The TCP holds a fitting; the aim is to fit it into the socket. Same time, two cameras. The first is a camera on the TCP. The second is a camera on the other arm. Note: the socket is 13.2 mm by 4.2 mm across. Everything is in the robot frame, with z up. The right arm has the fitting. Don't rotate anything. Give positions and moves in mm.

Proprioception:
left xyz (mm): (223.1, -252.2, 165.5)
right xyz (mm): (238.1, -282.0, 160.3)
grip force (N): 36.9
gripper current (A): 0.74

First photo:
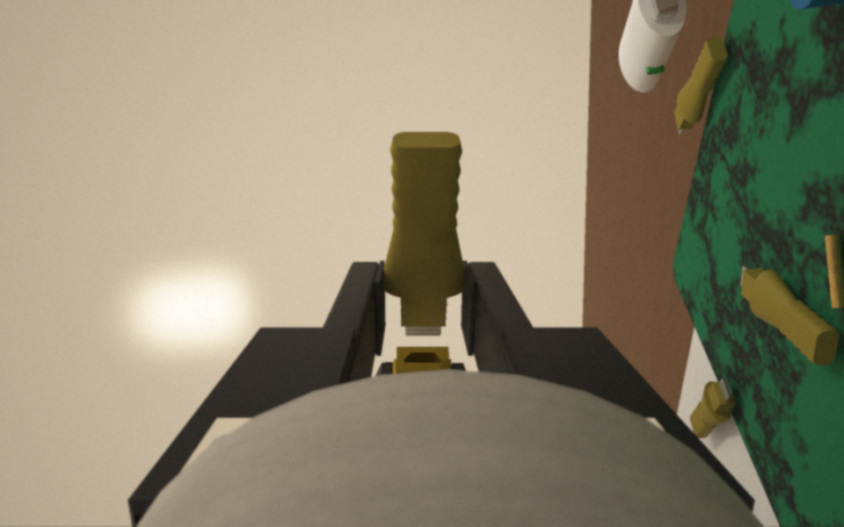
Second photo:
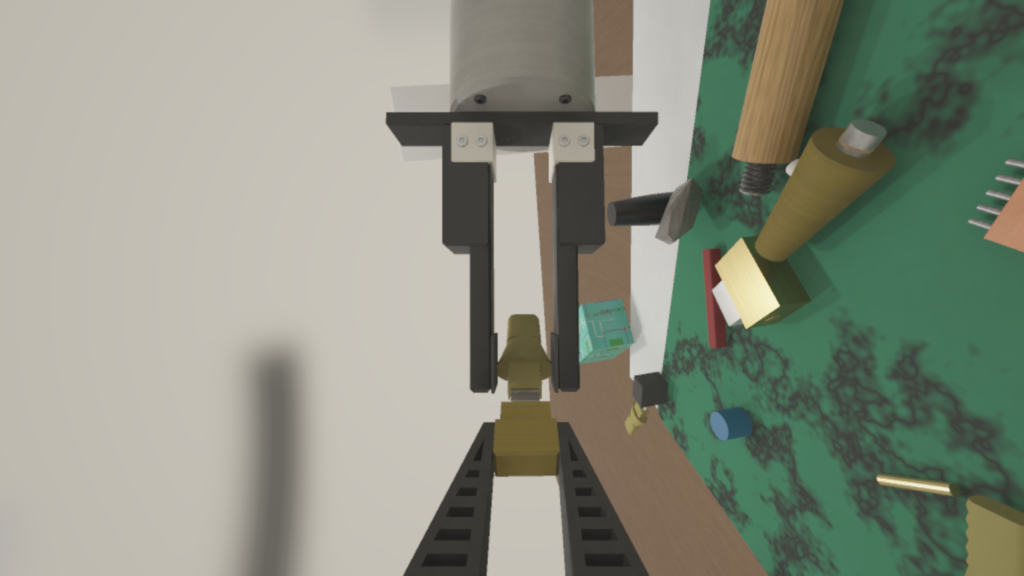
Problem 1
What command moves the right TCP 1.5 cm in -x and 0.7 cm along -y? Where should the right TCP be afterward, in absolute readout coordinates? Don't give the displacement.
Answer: (223.1, -289.0, 160.3)

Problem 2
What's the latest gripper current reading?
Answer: 0.74 A
